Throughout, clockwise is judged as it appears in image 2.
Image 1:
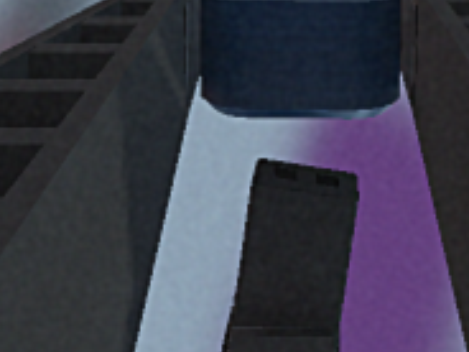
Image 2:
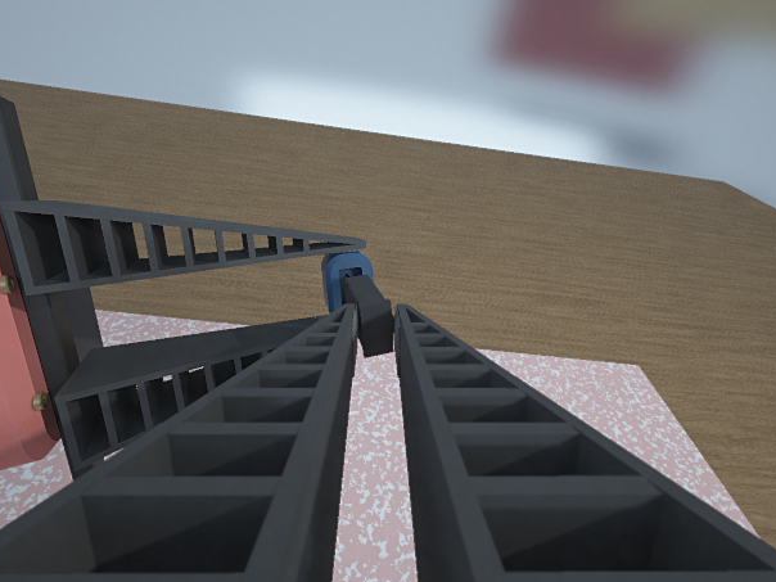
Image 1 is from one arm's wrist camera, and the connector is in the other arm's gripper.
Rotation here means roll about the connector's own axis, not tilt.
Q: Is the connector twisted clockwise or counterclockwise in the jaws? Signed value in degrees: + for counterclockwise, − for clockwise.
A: 4
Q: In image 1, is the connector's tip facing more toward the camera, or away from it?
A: Toward
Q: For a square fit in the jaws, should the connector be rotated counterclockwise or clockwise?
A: Clockwise
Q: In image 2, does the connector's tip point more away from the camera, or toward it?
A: Away
